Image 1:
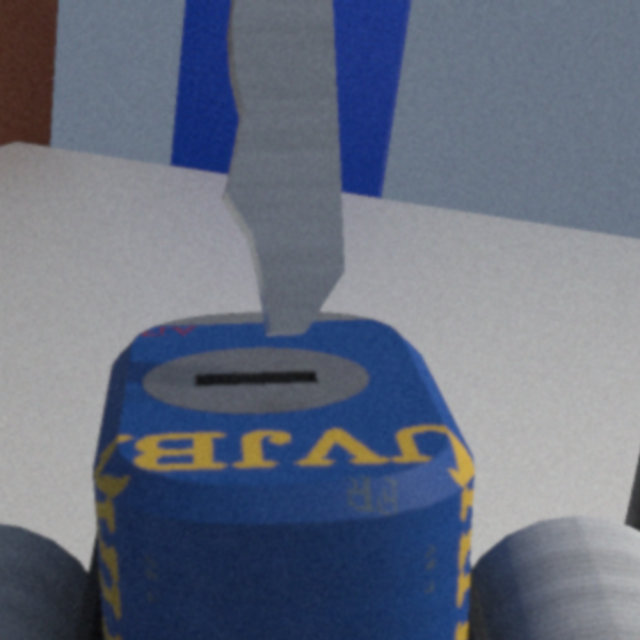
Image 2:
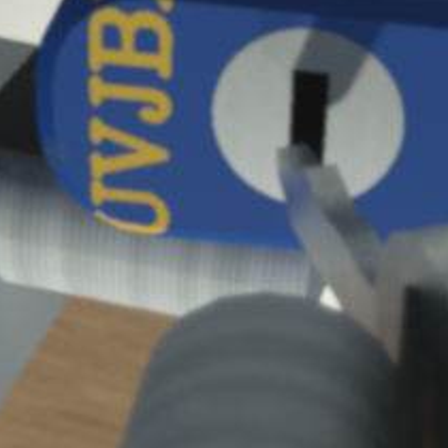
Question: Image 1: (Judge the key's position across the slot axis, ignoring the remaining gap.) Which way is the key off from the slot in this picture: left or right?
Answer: right
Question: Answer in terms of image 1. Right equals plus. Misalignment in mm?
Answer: 1.7 mm
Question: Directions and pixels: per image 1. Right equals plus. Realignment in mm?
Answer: -1.7 mm
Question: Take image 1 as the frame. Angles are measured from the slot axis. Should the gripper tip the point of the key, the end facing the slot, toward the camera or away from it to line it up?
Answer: Away from it
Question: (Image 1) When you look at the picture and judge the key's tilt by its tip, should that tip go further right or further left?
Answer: The tip should go further left.
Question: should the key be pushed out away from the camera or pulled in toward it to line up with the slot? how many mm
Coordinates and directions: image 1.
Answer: pushed out away from the camera, 0.7 mm
